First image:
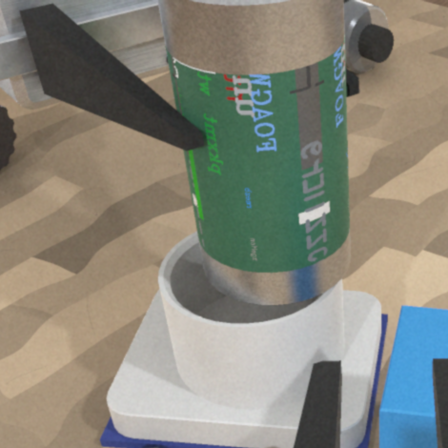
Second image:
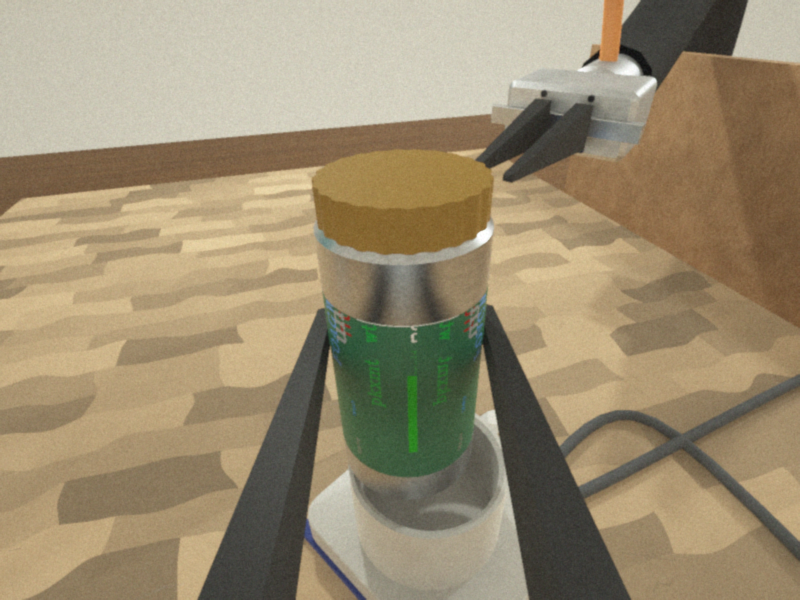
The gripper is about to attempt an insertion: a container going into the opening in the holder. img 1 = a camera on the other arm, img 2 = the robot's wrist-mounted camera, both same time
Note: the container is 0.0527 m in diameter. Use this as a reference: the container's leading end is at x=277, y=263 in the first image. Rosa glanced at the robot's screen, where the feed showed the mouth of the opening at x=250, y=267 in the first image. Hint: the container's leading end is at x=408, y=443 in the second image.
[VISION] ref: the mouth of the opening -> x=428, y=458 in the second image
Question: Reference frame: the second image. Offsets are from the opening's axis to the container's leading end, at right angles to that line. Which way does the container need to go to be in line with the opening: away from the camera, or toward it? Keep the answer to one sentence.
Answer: It needs to go toward the camera.
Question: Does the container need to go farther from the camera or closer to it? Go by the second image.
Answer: Closer to the camera, by 5.6 mm.
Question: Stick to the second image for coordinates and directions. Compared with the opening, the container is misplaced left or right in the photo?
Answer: Left
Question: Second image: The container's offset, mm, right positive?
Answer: -8.3 mm
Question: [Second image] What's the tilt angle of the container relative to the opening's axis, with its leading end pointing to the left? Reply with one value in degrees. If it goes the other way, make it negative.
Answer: 0
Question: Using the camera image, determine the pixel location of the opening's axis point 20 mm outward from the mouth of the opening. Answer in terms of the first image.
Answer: x=244, y=221
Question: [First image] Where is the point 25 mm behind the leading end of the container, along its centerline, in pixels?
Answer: x=272, y=204
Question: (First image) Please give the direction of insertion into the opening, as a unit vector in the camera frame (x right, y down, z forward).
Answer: [0.00, 0.74, 0.67]
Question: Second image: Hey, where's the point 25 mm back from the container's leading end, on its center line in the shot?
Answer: x=407, y=402
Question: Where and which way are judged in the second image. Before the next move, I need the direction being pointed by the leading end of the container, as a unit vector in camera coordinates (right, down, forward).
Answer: [0.02, 0.83, 0.56]
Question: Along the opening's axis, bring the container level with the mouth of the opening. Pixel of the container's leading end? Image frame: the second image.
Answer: x=408, y=446
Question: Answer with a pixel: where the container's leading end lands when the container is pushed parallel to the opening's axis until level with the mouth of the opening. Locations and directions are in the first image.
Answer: x=278, y=267
